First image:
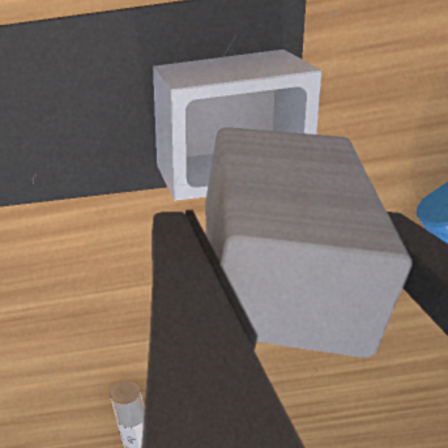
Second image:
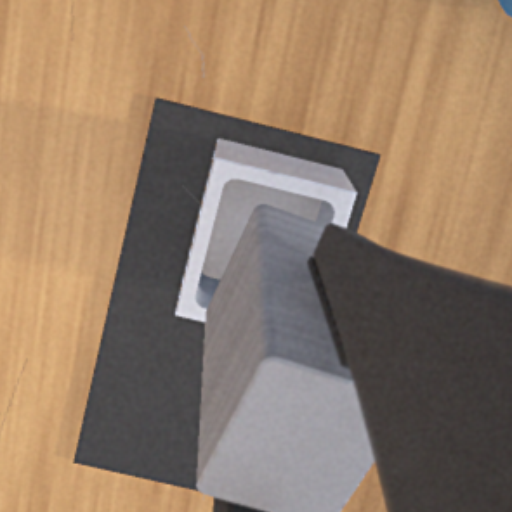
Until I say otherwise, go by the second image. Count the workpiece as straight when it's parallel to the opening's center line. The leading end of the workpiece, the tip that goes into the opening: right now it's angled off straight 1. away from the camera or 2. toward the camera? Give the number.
2
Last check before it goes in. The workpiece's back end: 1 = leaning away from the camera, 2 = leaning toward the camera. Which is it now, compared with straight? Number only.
1
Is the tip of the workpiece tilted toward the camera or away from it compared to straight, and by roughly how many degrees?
Toward the camera, 14°
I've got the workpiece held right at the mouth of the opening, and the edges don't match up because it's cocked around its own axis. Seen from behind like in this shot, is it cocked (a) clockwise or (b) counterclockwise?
a
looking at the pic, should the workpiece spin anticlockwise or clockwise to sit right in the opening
anticlockwise
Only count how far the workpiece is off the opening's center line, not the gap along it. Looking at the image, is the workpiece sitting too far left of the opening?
No
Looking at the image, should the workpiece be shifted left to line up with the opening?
Yes
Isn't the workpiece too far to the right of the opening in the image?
Yes
